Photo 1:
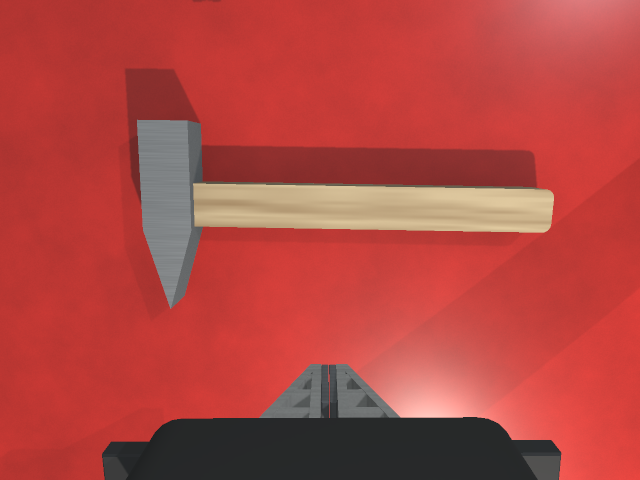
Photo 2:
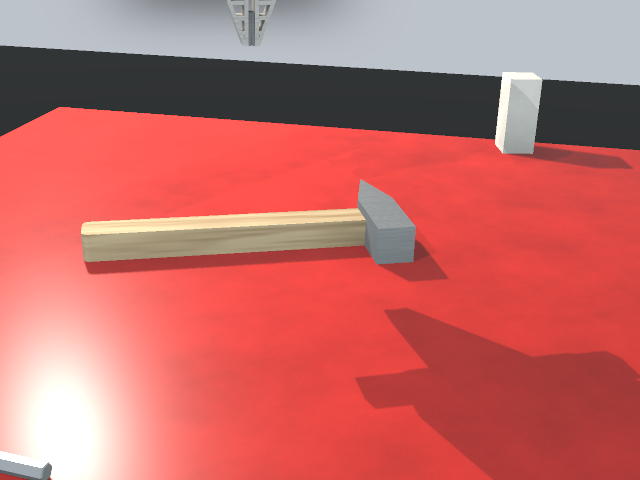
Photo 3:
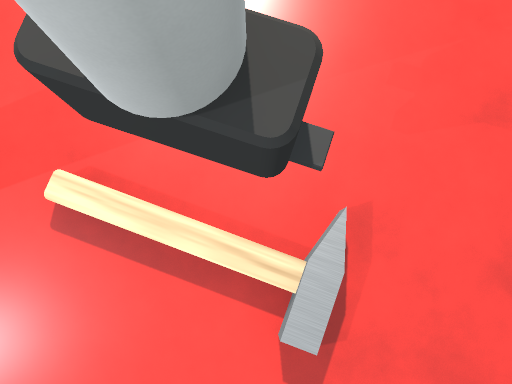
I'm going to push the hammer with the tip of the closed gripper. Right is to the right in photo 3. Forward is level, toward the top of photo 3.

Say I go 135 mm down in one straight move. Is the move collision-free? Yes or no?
Yes
